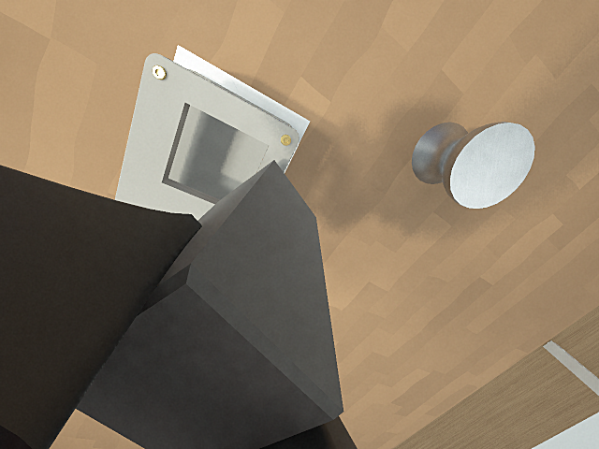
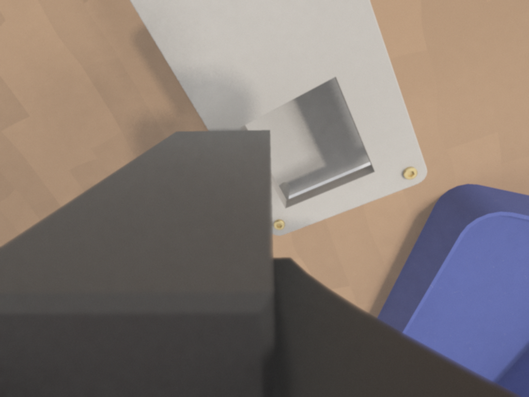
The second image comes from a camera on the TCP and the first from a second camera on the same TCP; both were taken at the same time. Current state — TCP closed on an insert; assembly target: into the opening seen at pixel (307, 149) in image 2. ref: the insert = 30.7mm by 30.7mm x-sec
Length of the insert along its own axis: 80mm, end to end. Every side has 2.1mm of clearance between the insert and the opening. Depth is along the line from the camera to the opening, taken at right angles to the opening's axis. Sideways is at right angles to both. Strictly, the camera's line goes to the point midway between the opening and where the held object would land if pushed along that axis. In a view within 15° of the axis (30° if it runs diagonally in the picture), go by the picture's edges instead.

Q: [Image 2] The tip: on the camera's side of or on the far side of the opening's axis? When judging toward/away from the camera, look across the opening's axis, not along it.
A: Far side
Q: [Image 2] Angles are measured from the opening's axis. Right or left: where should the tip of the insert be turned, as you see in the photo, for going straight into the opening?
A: right
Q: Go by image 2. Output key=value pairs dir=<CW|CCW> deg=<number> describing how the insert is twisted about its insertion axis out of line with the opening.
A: dir=CW deg=27
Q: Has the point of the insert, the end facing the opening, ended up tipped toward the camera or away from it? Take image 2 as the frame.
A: Away from it
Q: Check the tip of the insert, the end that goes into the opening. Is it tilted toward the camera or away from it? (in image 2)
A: Away from it
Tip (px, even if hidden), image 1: (268, 208)
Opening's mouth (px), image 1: (214, 164)
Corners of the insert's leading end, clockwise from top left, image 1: (223, 201), (274, 163), (312, 215), (263, 247)
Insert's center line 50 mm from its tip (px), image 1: (241, 274)
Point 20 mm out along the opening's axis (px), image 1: (202, 176)
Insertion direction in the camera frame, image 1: [-0.10, -0.44, 0.89]
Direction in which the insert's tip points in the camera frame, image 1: [0.01, -0.39, 0.92]
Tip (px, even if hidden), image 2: (226, 174)
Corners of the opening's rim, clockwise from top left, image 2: (240, 127), (335, 76), (374, 171), (285, 208)
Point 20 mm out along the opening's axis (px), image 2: (308, 170)
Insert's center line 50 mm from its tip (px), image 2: (193, 255)
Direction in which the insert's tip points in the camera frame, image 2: [0.01, -0.39, 0.92]
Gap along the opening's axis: 7 mm
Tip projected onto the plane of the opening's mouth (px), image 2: (231, 167)
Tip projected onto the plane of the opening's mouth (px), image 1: (268, 202)
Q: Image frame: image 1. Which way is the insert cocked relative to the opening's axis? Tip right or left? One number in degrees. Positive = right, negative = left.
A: 7
